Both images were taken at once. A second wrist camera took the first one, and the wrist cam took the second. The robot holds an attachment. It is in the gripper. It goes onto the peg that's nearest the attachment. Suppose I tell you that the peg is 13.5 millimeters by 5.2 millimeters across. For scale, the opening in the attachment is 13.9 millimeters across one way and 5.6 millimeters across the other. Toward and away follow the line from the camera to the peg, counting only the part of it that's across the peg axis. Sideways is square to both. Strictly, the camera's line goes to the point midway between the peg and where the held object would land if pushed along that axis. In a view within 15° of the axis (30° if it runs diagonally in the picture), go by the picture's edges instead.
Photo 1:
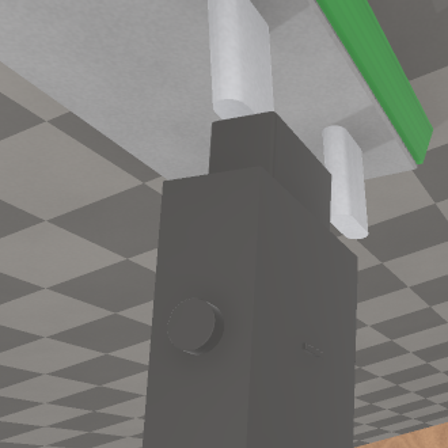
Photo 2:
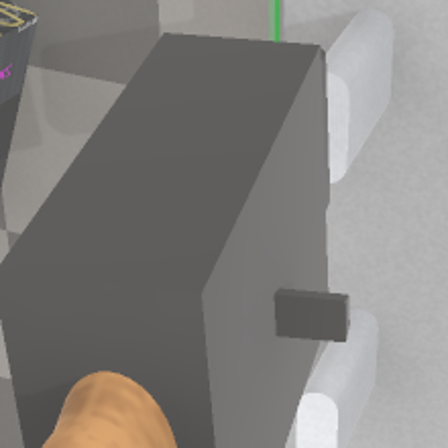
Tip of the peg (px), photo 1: [245, 123]
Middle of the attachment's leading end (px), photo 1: [275, 149]
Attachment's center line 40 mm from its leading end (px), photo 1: [263, 399]
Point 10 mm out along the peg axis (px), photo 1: [249, 183]
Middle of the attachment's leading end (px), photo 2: [279, 124]
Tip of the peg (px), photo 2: [325, 128]
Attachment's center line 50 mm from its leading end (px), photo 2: [134, 424]
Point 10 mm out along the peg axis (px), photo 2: [298, 168]
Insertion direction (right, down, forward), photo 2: [0.18, -0.49, 0.86]
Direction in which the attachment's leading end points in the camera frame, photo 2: [0.10, -0.54, 0.84]
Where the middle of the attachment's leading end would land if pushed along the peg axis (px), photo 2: [291, 108]
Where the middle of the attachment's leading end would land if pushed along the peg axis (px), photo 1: [274, 124]
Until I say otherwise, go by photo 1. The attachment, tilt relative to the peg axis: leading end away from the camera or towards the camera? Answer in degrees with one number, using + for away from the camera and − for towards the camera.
0
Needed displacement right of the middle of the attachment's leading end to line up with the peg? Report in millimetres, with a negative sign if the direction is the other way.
-4.3
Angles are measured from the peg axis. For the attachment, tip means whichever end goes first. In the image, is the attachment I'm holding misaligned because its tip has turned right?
Yes
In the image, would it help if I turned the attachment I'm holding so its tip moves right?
No
